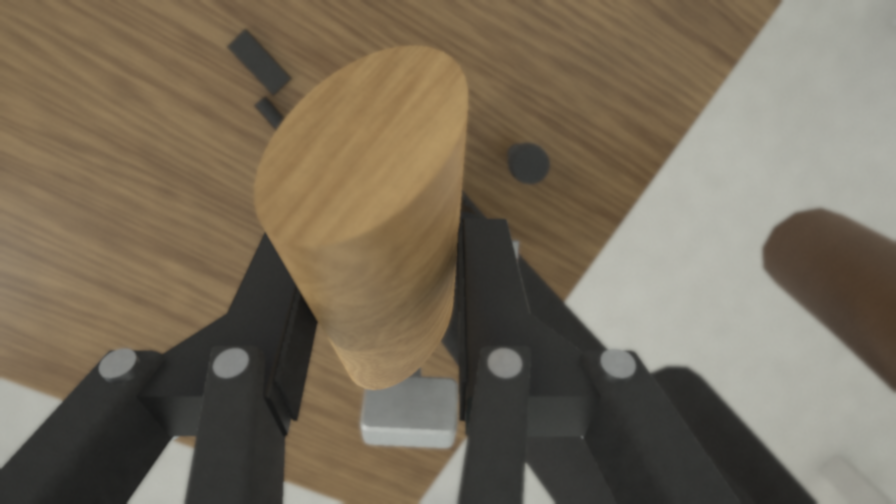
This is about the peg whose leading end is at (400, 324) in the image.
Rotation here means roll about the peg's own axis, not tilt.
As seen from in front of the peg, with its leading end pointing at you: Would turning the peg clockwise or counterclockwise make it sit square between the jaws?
Clockwise
